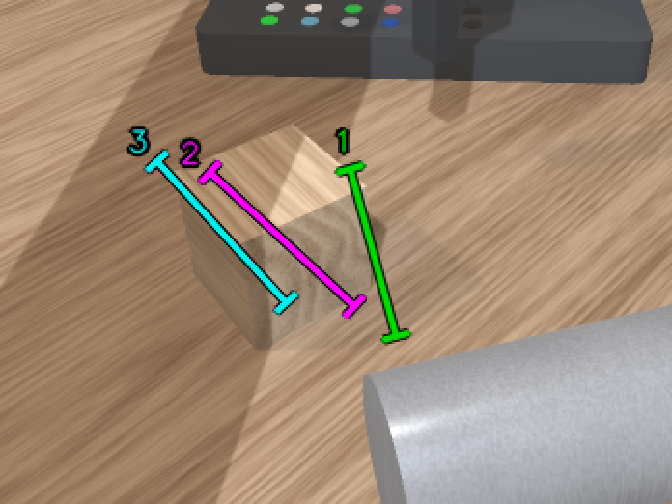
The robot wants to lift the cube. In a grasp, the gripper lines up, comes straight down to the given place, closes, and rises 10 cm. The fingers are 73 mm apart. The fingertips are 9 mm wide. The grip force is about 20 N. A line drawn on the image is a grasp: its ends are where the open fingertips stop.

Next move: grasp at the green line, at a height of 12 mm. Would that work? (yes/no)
no
